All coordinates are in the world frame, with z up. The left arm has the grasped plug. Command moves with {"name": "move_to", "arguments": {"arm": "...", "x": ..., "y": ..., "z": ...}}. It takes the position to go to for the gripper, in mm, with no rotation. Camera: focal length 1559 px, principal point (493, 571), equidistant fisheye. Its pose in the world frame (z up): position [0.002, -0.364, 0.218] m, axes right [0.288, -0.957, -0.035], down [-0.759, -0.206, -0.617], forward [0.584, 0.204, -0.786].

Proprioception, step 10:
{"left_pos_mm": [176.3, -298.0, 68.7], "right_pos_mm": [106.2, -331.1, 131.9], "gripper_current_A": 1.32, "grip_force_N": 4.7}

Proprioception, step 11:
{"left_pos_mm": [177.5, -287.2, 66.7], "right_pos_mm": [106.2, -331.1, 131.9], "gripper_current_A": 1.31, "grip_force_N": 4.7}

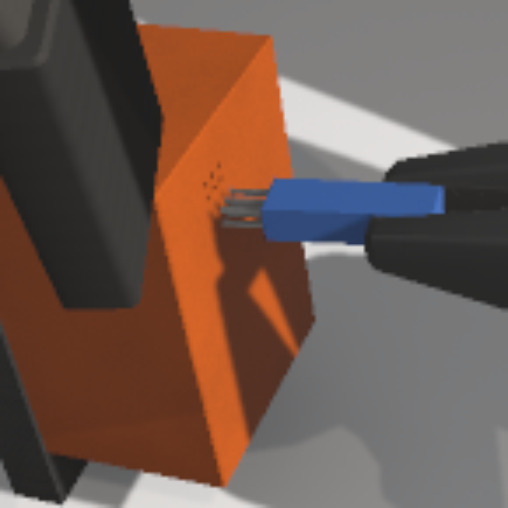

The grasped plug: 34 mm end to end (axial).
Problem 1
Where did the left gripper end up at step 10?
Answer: [176.3, -298.0, 68.7]
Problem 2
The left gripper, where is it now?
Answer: [177.5, -287.2, 66.7]
